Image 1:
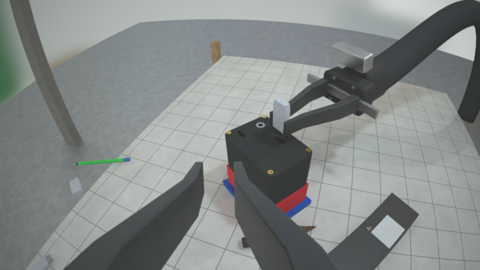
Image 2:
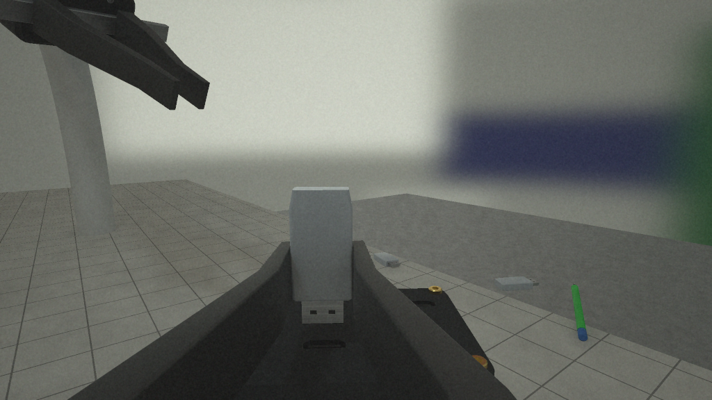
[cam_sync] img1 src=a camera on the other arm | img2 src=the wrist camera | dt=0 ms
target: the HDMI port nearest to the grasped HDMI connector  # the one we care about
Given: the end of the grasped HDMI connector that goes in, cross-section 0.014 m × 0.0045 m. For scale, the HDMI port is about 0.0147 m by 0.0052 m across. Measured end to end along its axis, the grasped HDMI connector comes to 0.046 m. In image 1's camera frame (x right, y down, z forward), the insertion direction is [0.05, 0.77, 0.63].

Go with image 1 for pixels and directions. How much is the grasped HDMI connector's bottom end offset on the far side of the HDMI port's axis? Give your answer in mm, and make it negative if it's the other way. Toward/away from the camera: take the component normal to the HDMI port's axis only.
0
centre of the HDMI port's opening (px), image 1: (279, 140)
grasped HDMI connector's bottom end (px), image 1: (280, 134)
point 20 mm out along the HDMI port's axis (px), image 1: (280, 127)
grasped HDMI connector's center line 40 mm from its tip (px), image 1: (281, 106)
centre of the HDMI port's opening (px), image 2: (324, 343)
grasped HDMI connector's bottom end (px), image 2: (323, 320)
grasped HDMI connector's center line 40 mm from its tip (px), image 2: (321, 206)
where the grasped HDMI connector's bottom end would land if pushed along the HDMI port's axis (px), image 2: (323, 343)
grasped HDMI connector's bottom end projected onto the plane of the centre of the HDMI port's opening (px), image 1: (279, 140)
